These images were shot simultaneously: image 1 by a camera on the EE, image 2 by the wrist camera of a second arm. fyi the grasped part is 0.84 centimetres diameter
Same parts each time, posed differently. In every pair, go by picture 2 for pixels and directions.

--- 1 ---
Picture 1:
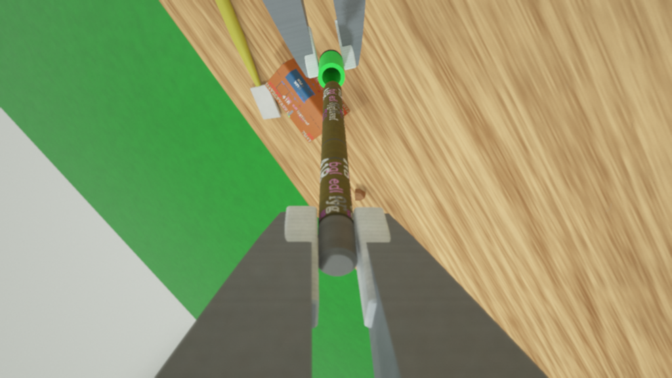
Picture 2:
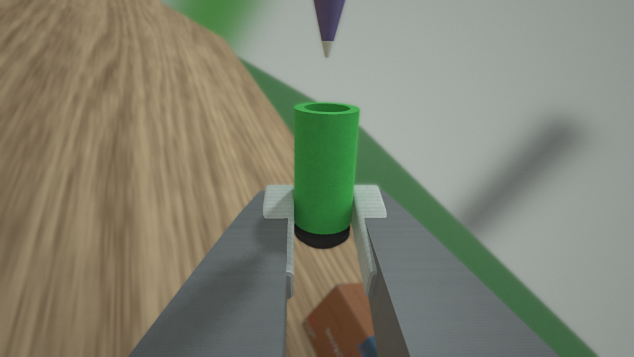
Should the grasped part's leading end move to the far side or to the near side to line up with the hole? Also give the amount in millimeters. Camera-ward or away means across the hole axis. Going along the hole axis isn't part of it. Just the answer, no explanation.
0.4 mm to the far side

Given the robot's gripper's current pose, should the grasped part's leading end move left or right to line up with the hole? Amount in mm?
0.4 mm right

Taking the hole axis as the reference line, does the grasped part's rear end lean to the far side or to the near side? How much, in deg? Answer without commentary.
0°

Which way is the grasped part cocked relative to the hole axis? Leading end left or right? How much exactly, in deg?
0°
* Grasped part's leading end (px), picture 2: (326, 57)
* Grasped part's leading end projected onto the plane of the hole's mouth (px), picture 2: (325, 107)
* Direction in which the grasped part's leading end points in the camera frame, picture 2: [-0.03, 0.92, 0.39]

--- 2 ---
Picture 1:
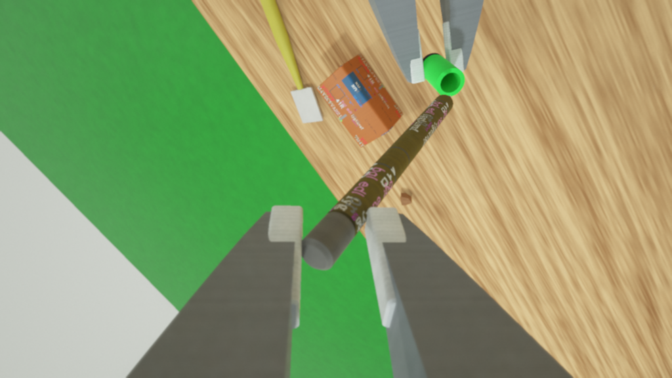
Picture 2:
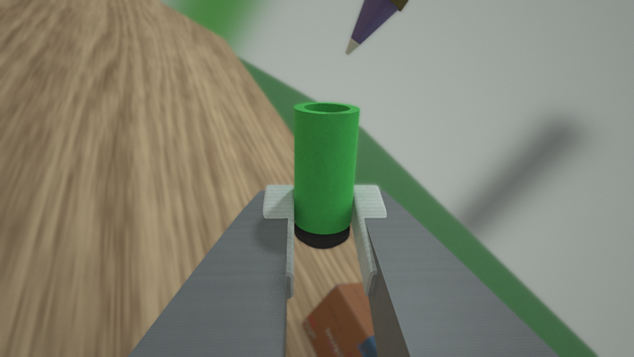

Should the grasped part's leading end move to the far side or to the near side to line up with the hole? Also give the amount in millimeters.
2.6 mm to the near side

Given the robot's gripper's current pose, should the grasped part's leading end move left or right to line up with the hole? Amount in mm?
3.6 mm left

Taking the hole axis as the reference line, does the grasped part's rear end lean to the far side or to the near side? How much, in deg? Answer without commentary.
5° to the near side

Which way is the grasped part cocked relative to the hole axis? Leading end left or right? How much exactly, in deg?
32° left
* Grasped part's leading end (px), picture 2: (346, 54)
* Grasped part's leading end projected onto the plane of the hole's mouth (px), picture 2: (343, 106)
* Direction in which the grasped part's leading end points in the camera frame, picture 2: [-0.55, 0.72, 0.42]
